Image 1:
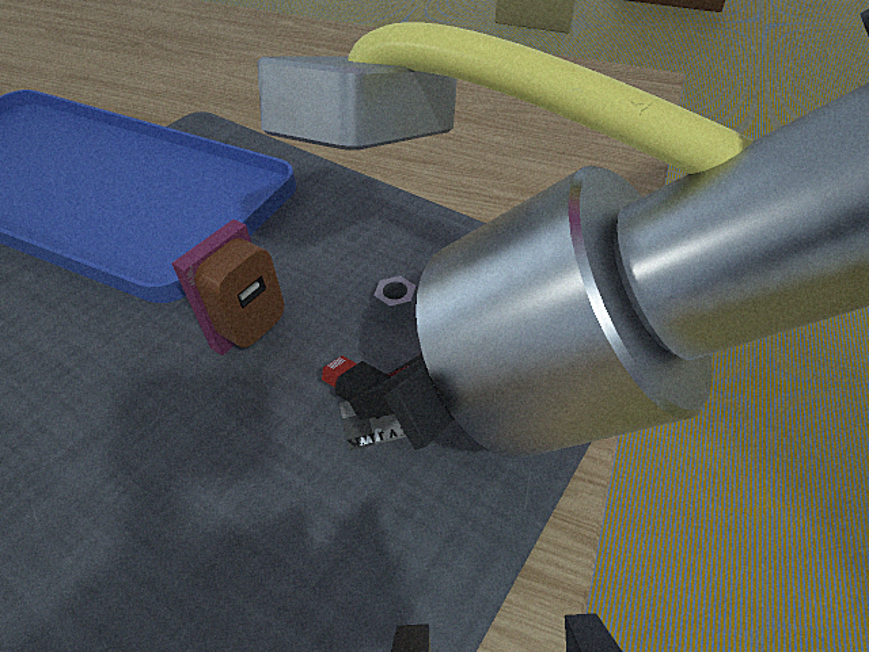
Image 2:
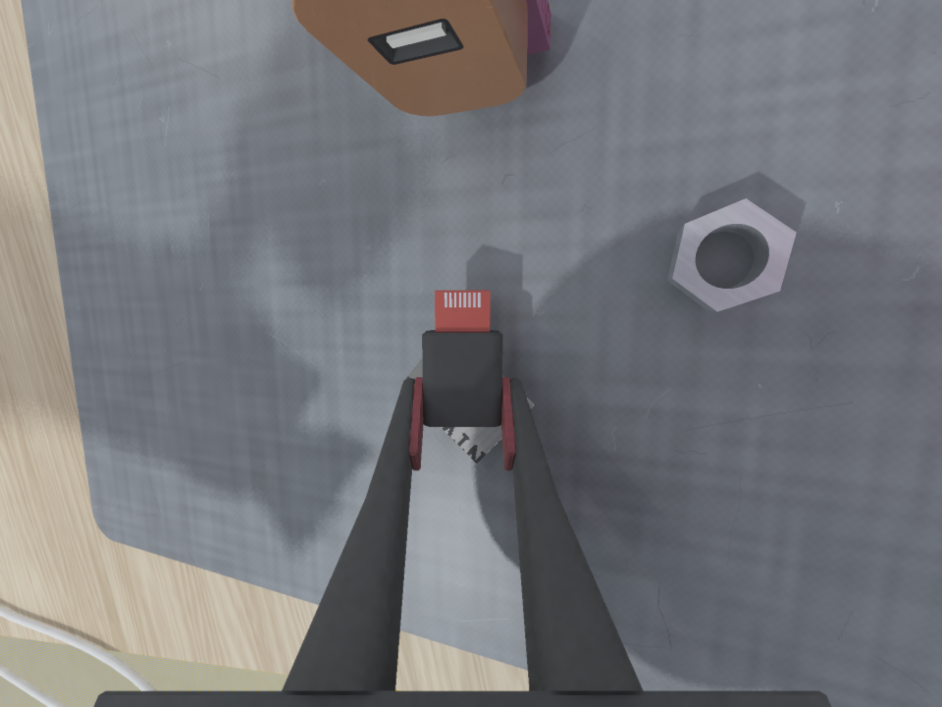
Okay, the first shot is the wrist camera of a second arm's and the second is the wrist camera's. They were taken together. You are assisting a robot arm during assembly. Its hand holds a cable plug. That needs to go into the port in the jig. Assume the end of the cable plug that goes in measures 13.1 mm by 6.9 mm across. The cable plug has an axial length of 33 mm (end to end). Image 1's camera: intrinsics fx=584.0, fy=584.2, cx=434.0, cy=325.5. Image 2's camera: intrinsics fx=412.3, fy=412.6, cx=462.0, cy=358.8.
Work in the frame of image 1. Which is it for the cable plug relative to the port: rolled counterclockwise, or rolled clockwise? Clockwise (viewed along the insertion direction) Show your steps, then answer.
Across its tip, its midline runs from [331, 373] to [332, 361]
Matched to the port, that would run from [332, 371] to [330, 362]
So it's rolled about 20° clockwise
=> clockwise
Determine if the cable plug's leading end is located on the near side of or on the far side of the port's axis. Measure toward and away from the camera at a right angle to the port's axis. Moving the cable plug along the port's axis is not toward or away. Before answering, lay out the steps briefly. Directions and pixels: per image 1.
Image 1: tip at [331, 367], port at [252, 292]
Image 2: tip at [462, 290], port at [416, 43]
Let g be the gap along the axis, d the offset away from image 1's camera, and s the offset downward in image 1
s ≈ 12.0 mm
In image 1 it looks 45.8 mm out along the axis: 0.78 g + 0.62 d - 0.02 s = 45.8
In image 2 it looks 10.2 mm across the axis (right is positive): 0.82 d - 0.58 s = 10.2
Solving: g = 42.4 mm, d = 20.9 mm
=> far side
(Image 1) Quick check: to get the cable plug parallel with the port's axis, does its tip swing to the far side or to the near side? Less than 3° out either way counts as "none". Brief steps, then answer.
Tip at [331, 367]
20 mm back along its center line: [367, 387]
If it were straight, that would be at [367, 387]
The difference has a component of 0.0 px to the near side
At about 0.95 px/mm, that's 0.0 / 0.95 = 0.0 mm
Its back end leans asin(0.0 / 20) = 0° that way
=> none
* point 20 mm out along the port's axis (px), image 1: [285, 310]
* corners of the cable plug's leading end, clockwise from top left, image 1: [322, 367], [342, 355], [340, 367], [321, 379]
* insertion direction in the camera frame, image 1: [-0.83, -0.41, 0.37]
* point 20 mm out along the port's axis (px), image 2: [418, 164]
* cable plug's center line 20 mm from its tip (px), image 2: [462, 371]
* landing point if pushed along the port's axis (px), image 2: [461, 104]
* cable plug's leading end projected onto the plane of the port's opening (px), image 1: [263, 328]
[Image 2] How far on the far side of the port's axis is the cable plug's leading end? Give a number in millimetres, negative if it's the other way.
22.4
